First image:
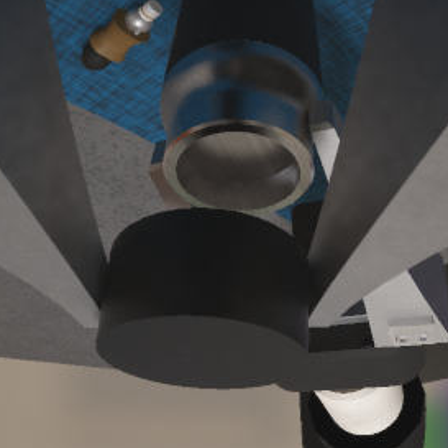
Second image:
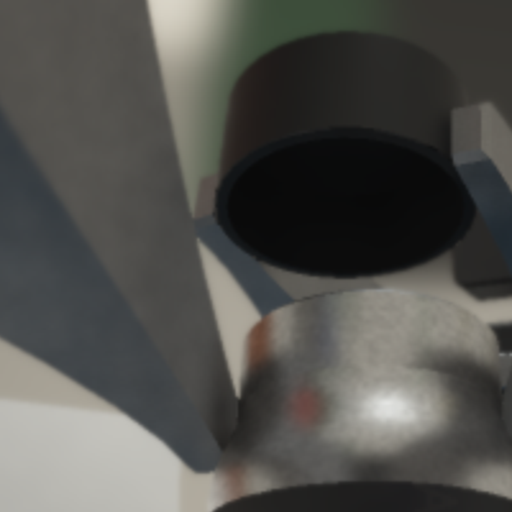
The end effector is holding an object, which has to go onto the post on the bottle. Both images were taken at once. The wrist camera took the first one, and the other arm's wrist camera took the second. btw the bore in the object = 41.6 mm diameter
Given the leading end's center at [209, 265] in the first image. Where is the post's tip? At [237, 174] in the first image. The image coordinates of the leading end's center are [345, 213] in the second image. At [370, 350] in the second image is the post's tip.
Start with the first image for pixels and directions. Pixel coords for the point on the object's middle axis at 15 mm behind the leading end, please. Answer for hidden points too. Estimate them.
[204, 323]
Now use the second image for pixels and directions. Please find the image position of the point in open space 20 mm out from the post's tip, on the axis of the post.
[370, 244]
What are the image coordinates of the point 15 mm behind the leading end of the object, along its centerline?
[347, 150]
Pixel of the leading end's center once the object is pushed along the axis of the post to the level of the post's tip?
[342, 360]
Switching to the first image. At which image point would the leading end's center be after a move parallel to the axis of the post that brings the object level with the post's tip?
[217, 170]
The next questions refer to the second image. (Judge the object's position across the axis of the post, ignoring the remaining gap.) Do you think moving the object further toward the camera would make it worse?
No
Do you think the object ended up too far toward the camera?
No
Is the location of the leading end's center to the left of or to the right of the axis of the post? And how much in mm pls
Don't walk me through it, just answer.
4 mm left
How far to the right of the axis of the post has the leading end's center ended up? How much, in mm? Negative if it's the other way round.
-4
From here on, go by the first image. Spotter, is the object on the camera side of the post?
Yes
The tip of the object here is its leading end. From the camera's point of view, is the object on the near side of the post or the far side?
The near side.
